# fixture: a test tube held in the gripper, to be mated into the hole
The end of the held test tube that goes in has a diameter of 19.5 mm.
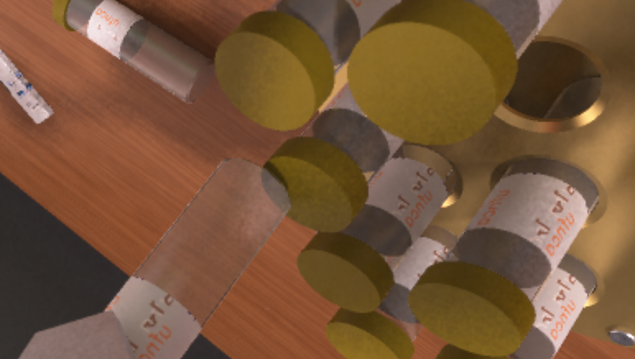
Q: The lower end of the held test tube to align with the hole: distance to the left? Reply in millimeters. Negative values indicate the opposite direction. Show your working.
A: Tip at (256, 184), hole at (539, 86)
Gap along the axis ≈ 44.7 mm
Pushed straight in, it lands at (356, 68)
Its miss has a component of 153.7 px to the left
Scale that way ≈ 4.43 px/mm
Offset = 153.7 / 4.43 = 34.7 mm
So: -34.7
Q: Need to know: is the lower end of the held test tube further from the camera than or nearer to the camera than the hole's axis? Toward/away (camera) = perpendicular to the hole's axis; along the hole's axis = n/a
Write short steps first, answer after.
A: Tip at (256, 184), hole at (539, 86)
Gap along the axis ≈ 44.7 mm
Pushed straight in, it lands at (356, 68)
Its miss has a component of 78.3 px further from the camera
Scale that way ≈ 3.59 px/mm
Offset = 78.3 / 3.59 = 21.8 mm
So: Further
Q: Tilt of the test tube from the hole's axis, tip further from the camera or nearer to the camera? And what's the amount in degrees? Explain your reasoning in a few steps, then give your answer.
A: Tip at (256, 184)
30 mm back along its center line: (182, 280)
If it were straight, that would be at (178, 273)
The difference has a component of 3.7 px further from the camera
At about 1.6 px/mm, that's 3.7 / 1.6 = 2.3 mm
Its tail end leans asin(2.3 / 30) = 4° that way, so its tip points nearer to the camera
So: Nearer, 4 deg
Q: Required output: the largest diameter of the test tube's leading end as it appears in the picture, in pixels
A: 74 px
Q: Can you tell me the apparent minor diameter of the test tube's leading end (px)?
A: 34 px
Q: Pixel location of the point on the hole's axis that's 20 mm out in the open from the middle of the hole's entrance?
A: (494, 148)
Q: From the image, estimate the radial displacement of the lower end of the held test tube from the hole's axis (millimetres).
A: 41.0 mm
